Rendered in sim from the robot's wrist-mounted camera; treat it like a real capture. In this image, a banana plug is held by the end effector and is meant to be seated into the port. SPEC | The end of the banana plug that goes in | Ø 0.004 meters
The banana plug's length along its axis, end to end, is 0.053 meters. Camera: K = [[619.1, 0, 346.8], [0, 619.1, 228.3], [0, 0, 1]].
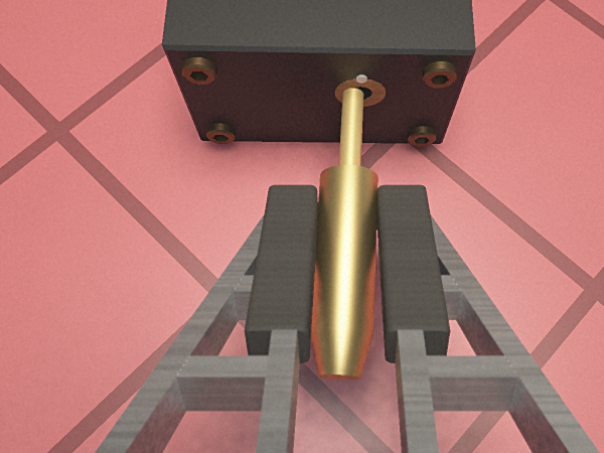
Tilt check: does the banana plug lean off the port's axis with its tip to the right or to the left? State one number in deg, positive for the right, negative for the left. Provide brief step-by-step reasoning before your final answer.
Tip at x=353, y=91
50 mm back along its center line: x=340, y=356
If it were straight, that would be at x=354, y=356
The difference has a component of 14.0 px to the left
At about 6.13 px/mm, that's 14.0 / 6.13 = 2.3 mm
Its rear end leans asin(2.3 / 50) = 3° that way, so its tip points to the right
Answer: 3
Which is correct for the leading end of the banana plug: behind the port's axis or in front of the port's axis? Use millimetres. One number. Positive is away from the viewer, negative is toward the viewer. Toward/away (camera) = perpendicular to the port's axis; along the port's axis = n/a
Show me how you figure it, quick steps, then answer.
Tip at x=353, y=91, port at x=360, y=93
Gap along the axis ≈ 0.2 mm
Pushed straight in, it lands at x=353, y=90
Its miss has a component of 2.7 px toward the viewer
Scale that way ≈ 2.87 px/mm
Offset = 2.7 / 2.87 = 0.9 mm
Answer: -0.9
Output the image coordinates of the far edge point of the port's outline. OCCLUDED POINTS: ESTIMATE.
x=360, y=99
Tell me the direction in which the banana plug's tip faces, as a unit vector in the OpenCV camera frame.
[0.05, -0.94, 0.34]
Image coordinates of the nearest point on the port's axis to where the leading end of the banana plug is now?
x=360, y=94
